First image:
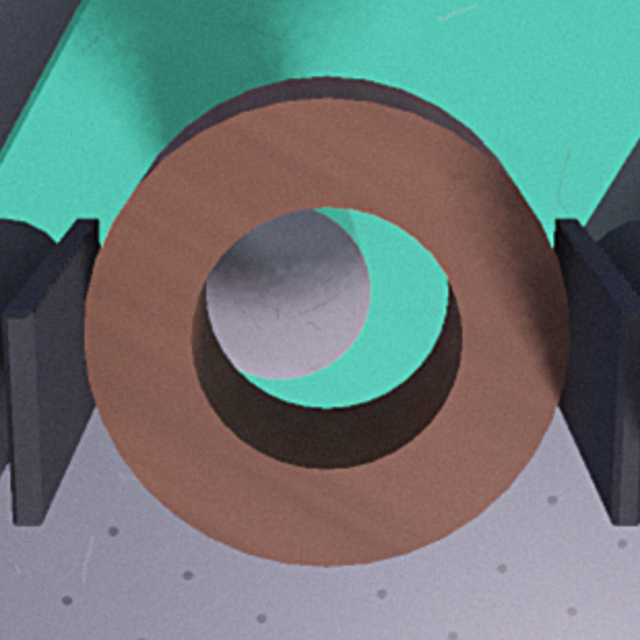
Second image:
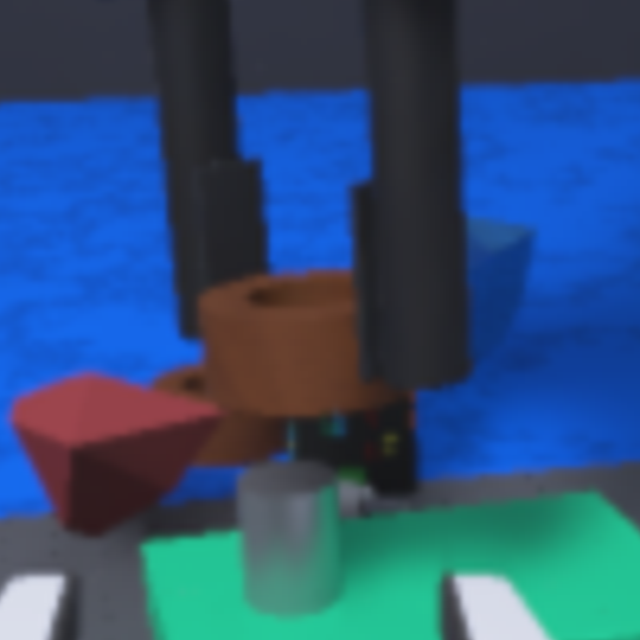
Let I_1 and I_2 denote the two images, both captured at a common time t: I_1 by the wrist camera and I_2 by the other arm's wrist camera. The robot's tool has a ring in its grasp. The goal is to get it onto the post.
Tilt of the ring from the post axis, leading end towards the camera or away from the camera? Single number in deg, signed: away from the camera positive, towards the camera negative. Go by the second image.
-2
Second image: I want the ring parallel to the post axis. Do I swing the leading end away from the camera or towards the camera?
away
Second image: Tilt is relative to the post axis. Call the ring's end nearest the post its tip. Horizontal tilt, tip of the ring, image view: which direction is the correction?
Left
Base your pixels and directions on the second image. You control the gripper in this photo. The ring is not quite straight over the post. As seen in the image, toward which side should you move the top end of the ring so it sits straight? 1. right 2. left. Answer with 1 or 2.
1
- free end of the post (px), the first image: (280, 292)
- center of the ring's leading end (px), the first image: (326, 292)
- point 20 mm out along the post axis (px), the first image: (285, 342)
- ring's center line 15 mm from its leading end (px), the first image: (326, 332)
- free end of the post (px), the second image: (286, 477)
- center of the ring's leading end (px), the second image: (315, 384)
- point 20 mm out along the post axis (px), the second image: (282, 380)
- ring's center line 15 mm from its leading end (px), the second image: (309, 307)
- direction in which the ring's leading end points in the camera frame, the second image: [0.08, 0.96, 0.27]
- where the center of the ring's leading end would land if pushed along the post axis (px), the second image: (318, 476)
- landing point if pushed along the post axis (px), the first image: (318, 249)
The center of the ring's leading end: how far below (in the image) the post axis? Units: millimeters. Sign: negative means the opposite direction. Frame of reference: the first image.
-5
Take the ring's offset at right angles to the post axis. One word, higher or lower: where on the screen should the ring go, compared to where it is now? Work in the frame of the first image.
lower
